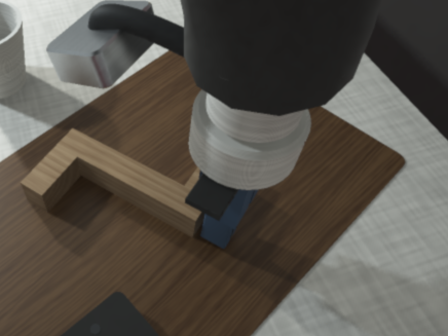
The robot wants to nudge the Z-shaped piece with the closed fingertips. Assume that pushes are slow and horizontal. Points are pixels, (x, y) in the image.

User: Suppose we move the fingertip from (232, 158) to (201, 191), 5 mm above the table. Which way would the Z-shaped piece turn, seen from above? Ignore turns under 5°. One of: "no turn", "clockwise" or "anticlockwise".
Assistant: clockwise
